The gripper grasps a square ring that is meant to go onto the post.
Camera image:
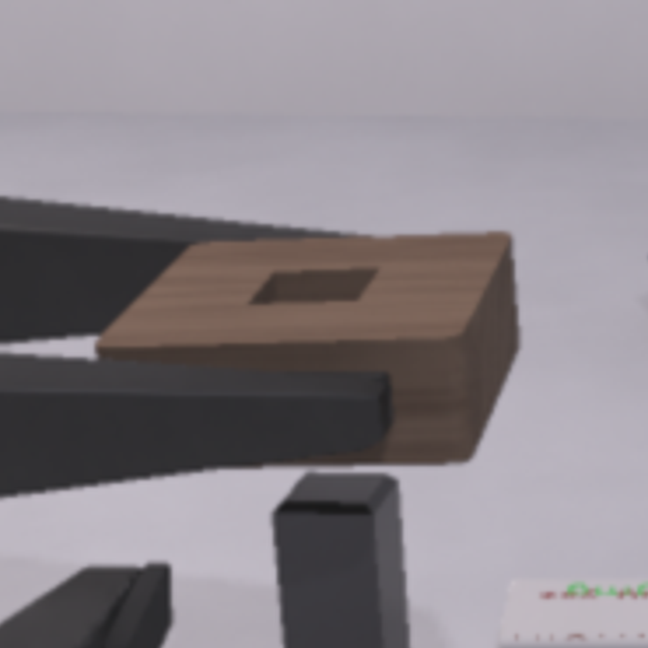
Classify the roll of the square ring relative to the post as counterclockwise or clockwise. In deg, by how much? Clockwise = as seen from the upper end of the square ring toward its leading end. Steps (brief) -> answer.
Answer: Across its leading end, its midline runs from (162, 408) to (499, 400)
Matched to the post, that would run from (164, 405) to (498, 402)
So it's rolled about 3° counterclockwise
Answer: counterclockwise, 3°
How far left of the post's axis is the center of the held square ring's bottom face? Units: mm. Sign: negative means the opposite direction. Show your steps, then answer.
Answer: Leading end at (328, 404), post at (335, 486)
Gap along the axis ≈ 9.7 mm
Pushed straight on, it lands at (335, 486)
Its miss has a component of 0.5 px left
Scale that way ≈ 8.97 px/mm
Offset = 0.5 / 8.97 = 0.1 mm
Answer: +0.1
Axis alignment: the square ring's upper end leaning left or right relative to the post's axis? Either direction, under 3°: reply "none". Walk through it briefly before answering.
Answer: Leading end at (328, 404)
10 mm back along its center line: (318, 317)
If it were straight, that would be at (321, 316)
The difference has a component of 3.3 px left
At about 9.24 px/mm, that's 3.3 / 9.24 = 0.4 mm
Its upper end leans asin(0.4 / 10) = 2° that way, so its leading end points right
Answer: none
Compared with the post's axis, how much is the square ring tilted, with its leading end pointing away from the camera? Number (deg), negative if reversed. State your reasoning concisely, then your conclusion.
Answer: Leading end at (328, 404)
10 mm back along its center line: (318, 317)
If it were straight, that would be at (321, 316)
The difference has a component of 0.9 px closer to the camera
At about 2.36 px/mm, that's 0.9 / 2.36 = 0.4 mm
Its upper end leans asin(0.4 / 10) = 2° that way, so its leading end points farther from the camera
Answer: +2
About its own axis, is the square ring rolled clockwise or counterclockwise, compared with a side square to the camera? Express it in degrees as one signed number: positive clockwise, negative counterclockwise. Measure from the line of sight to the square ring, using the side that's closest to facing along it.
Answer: +15
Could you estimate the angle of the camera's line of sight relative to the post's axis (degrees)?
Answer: 71°
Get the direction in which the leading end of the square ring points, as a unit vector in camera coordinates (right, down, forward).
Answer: [0.08, 0.92, 0.38]
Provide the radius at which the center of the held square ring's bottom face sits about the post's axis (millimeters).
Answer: 0.1 mm
